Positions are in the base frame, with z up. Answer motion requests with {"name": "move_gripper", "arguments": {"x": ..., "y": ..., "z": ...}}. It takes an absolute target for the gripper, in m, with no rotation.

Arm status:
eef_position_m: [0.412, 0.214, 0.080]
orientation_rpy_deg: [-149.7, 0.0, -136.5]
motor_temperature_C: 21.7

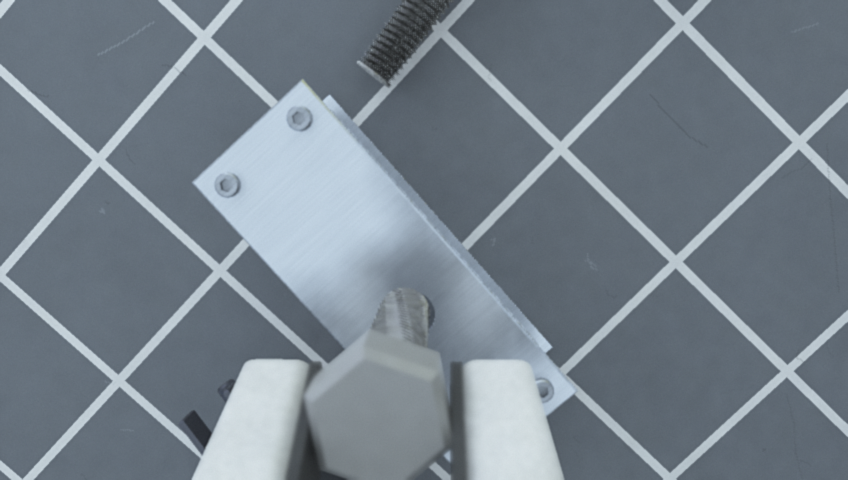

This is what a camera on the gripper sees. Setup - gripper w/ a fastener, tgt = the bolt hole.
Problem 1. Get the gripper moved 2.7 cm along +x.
{"name": "move_gripper", "arguments": {"x": 0.439, "y": 0.214, "z": 0.080}}
